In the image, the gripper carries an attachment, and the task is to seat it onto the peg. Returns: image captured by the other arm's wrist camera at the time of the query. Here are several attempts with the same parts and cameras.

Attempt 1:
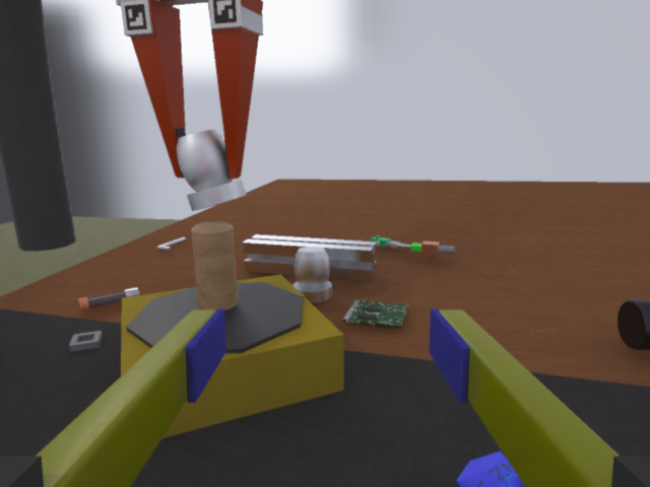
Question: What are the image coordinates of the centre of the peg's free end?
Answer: [211, 225]
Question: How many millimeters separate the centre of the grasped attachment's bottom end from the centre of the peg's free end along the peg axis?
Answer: 11.0 mm

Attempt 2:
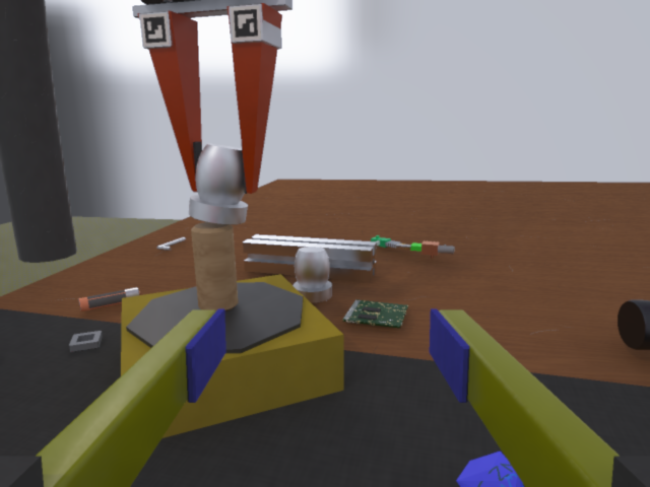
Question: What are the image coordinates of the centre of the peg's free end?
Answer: [211, 225]
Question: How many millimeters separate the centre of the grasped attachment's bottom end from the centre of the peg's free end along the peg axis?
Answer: 3.4 mm

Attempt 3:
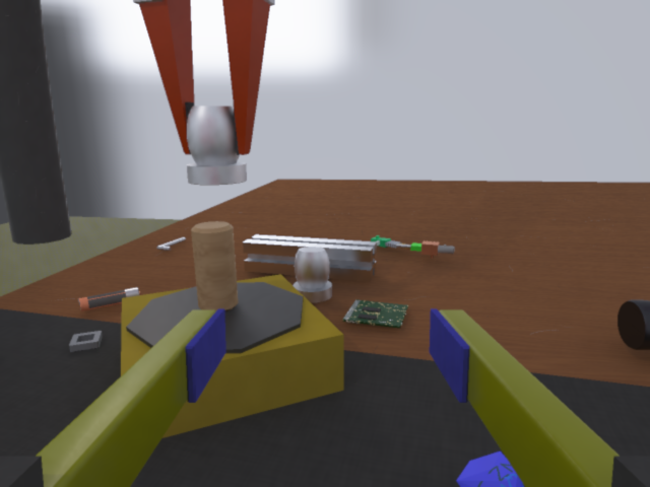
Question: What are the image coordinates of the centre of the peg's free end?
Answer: [211, 225]
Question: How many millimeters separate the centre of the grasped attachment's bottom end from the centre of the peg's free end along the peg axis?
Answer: 24.5 mm

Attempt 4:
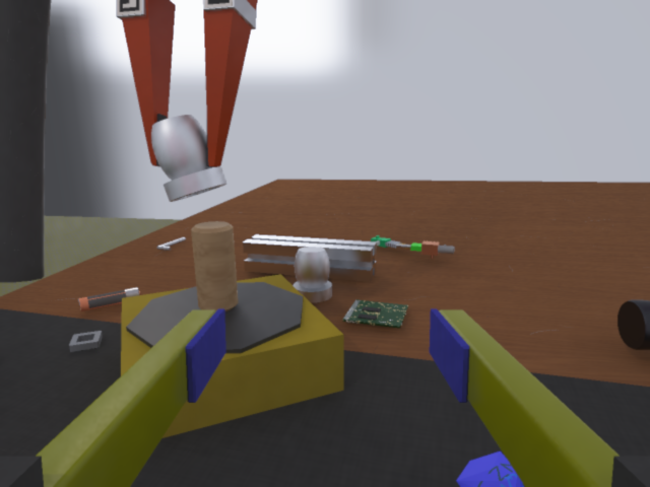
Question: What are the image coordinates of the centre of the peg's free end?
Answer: [211, 225]
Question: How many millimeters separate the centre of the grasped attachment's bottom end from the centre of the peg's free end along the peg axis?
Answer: 19.3 mm

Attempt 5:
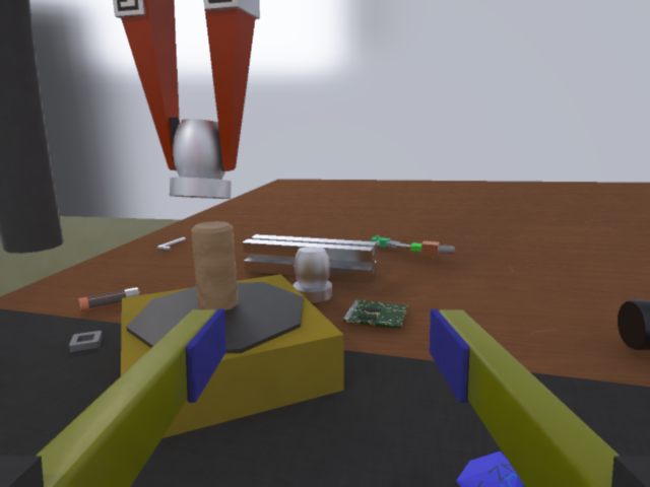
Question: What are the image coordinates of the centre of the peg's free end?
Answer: [211, 225]
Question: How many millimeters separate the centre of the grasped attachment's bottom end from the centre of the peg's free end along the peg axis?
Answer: 17.0 mm

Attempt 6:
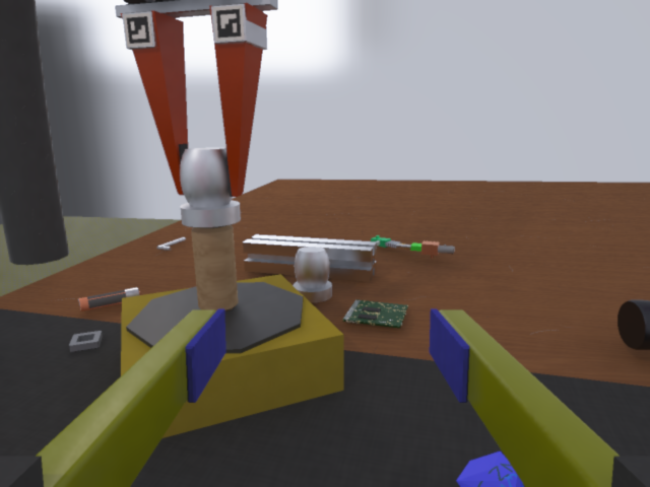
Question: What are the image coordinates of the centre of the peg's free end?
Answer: [211, 225]
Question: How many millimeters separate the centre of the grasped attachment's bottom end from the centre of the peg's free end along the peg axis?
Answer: 2.1 mm

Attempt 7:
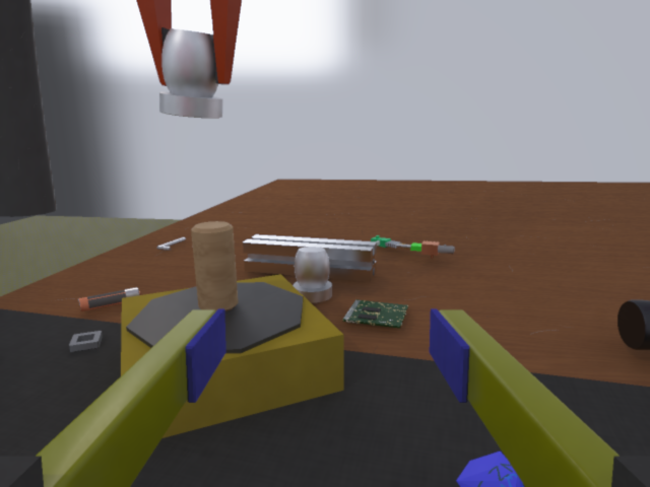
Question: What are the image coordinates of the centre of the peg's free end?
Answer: [211, 225]
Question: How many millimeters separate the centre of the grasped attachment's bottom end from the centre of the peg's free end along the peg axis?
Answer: 61.4 mm
